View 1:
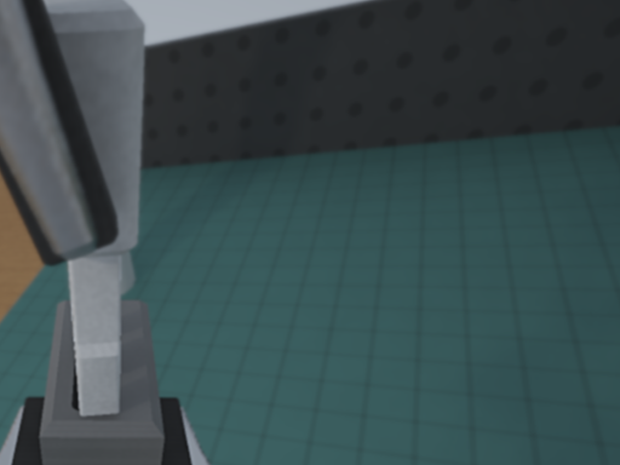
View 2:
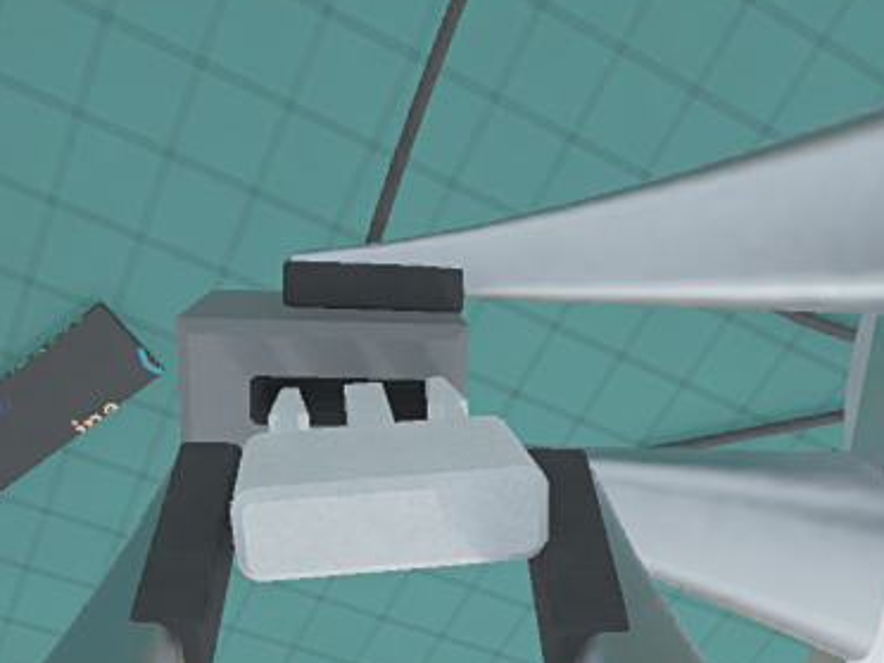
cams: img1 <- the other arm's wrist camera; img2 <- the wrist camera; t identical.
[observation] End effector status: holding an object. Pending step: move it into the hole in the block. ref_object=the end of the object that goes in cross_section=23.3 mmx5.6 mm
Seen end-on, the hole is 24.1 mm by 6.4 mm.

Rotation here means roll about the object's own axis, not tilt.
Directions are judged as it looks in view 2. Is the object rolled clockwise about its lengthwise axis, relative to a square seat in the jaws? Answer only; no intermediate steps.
No
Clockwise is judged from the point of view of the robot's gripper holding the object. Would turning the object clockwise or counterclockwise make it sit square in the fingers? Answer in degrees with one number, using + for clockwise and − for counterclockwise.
4
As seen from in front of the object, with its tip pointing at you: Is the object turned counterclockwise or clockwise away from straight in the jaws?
Clockwise
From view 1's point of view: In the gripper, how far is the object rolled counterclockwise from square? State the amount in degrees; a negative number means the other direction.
4
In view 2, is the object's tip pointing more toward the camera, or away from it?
Away
